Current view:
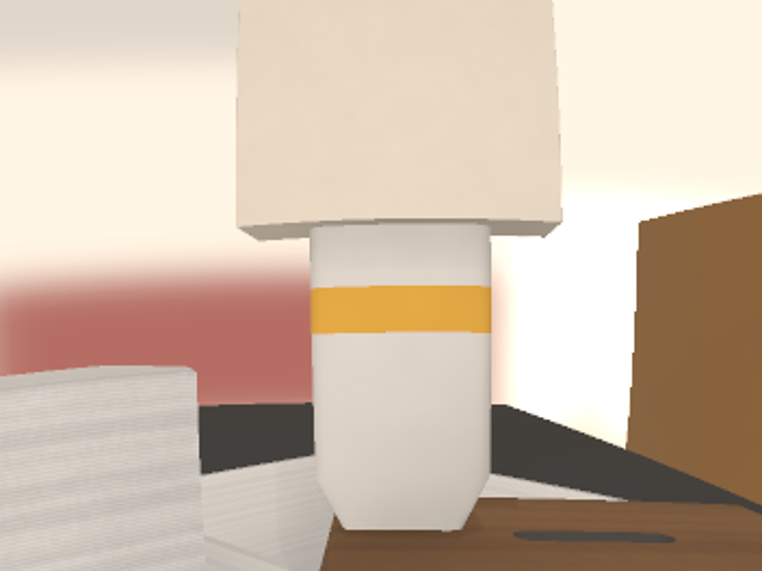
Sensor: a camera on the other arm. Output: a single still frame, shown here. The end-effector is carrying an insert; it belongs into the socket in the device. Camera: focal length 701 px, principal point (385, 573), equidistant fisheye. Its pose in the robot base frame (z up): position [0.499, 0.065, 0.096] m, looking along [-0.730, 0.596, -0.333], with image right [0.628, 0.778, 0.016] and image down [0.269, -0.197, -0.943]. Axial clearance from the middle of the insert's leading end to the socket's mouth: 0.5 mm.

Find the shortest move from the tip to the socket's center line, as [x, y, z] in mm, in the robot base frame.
[6.1, 8.4, 0.0]

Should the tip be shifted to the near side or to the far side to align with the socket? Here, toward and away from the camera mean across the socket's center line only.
far side

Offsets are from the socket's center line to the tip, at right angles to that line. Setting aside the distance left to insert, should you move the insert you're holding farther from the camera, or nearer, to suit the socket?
Farther

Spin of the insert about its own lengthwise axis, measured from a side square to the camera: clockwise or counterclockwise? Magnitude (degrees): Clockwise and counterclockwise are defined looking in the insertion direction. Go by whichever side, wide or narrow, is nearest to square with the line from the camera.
clockwise, 2°

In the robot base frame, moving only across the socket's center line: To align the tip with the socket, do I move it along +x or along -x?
+x

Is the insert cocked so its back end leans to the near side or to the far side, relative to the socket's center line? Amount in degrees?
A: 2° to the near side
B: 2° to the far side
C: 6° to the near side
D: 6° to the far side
A

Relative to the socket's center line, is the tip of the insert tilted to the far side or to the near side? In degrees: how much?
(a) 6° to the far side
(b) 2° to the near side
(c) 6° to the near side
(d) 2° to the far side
d

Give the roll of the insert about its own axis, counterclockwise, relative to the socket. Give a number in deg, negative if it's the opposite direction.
-4

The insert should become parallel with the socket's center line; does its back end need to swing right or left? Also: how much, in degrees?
right, 1°

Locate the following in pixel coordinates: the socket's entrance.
(597, 536)

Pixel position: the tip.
(402, 527)

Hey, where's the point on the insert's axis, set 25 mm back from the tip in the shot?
(396, 43)

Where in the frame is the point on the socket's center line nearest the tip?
(597, 528)

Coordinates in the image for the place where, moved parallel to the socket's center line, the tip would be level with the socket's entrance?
(402, 535)

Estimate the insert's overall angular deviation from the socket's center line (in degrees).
2°
